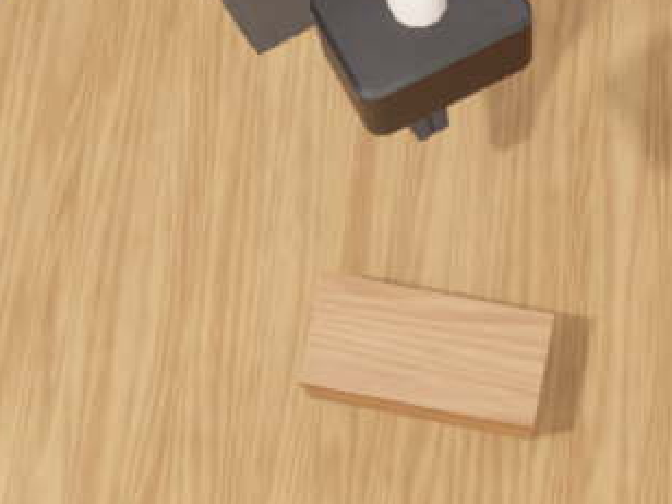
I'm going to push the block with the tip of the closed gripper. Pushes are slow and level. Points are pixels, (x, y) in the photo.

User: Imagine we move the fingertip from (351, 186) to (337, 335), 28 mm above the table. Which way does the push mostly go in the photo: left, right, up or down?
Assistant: down

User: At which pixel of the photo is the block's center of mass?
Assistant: (428, 357)

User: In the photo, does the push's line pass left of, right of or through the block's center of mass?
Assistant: Left of it

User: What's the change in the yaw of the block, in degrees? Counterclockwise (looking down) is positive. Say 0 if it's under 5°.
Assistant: 23
